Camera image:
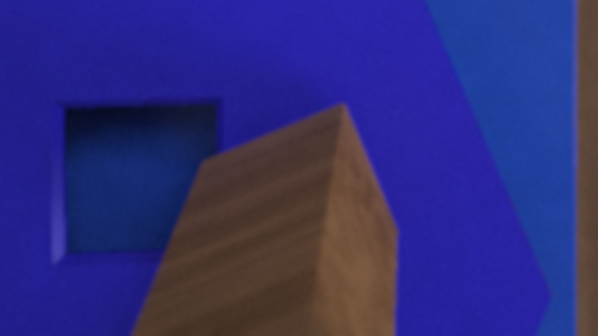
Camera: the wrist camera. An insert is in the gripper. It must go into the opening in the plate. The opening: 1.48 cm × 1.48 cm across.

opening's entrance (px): (138, 181)
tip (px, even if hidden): (302, 194)
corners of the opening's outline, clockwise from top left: (60, 109), (214, 105), (215, 252), (61, 257)
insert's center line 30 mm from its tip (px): (277, 313)
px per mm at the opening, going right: 10.5
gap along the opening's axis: 1 mm
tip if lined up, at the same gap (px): (134, 185)
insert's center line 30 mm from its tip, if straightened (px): (228, 305)
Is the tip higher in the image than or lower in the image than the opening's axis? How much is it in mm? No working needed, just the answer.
lower, 1 mm
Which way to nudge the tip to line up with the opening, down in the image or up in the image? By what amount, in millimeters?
up, 1 mm
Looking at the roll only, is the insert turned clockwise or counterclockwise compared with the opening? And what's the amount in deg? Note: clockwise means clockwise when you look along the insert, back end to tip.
counterclockwise, 20.9 deg
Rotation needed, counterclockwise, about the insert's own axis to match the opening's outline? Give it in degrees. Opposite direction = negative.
-20.9
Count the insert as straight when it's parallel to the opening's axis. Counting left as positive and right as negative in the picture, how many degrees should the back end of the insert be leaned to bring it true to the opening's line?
7.3°
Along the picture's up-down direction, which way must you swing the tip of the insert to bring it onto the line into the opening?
Downward
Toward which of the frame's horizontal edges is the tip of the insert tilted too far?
Toward the top edge
